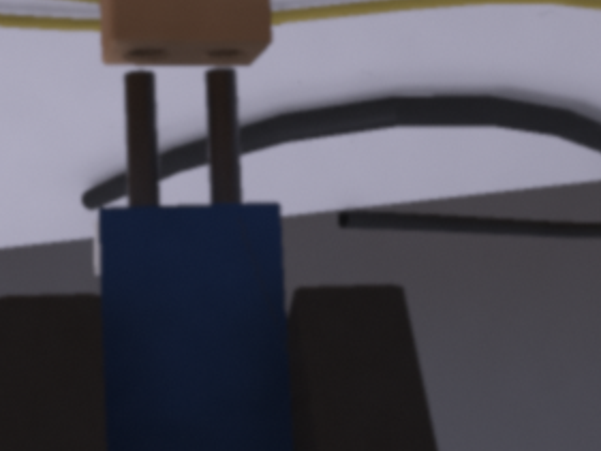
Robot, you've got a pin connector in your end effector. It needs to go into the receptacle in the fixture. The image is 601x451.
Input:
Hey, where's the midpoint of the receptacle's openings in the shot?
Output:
[185, 55]

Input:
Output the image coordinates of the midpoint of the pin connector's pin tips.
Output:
[179, 72]

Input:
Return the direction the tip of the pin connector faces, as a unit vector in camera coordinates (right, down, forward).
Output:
[-0.03, -0.99, 0.12]

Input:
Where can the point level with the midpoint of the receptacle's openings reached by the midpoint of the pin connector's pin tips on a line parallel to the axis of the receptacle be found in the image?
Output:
[179, 51]

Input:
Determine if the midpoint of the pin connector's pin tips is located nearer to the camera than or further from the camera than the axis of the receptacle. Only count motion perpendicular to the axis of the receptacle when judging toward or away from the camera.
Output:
nearer

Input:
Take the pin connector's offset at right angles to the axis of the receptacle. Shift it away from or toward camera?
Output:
Away

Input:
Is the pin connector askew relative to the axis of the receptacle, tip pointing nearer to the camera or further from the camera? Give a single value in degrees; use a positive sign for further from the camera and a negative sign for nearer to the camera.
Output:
0

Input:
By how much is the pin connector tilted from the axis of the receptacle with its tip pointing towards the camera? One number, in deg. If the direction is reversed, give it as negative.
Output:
0

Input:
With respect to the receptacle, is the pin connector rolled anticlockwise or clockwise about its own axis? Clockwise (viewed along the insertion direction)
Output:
anticlockwise

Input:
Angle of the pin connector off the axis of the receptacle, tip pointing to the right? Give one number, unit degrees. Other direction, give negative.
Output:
0

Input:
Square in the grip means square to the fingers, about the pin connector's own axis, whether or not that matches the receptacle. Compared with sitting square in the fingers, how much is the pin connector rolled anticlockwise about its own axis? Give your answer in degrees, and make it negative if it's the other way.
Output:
0
